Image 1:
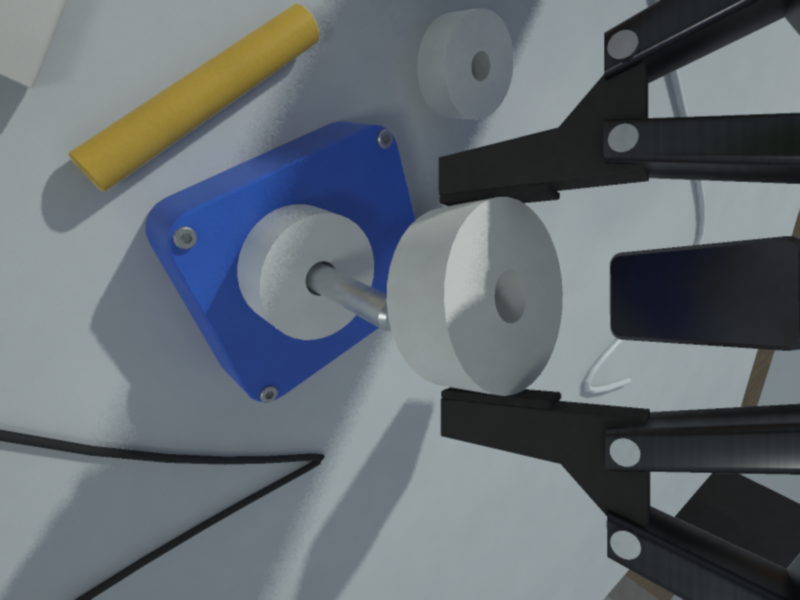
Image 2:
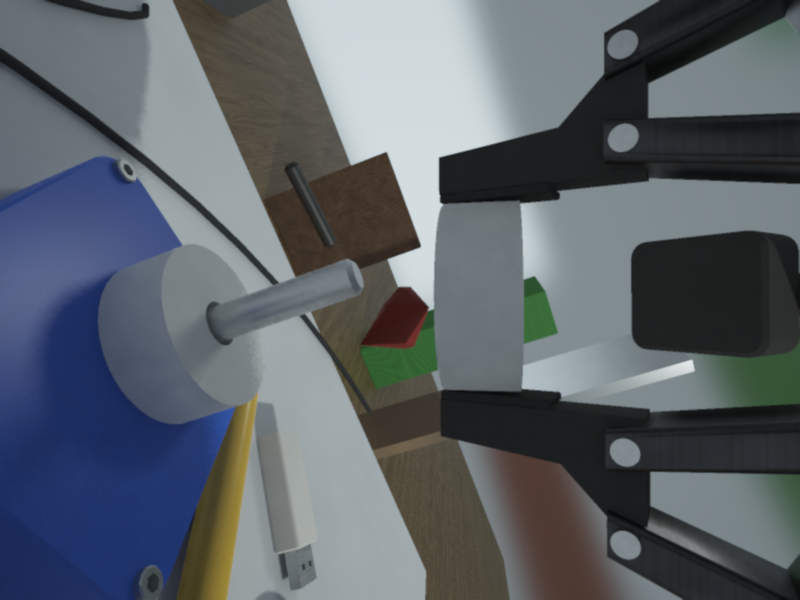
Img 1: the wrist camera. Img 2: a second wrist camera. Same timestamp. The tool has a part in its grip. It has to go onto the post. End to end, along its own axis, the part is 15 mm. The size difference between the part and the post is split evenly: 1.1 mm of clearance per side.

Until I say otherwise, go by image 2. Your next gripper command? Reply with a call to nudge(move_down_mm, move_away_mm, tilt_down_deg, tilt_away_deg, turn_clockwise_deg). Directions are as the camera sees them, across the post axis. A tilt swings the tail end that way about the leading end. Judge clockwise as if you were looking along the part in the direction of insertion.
nudge(-10.1, 1.0, -18, 2, 0)
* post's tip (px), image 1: (394, 317)
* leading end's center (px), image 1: (452, 296)
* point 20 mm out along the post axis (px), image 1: (454, 348)
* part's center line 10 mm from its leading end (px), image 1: (490, 296)
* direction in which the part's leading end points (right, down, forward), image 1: [-0.67, 0.00, 0.74]
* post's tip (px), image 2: (358, 275)
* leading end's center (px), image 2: (445, 296)
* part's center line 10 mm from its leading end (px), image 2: (494, 296)
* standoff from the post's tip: 16.1 mm
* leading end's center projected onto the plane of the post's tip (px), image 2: (372, 320)
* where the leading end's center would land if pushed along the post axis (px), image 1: (404, 276)
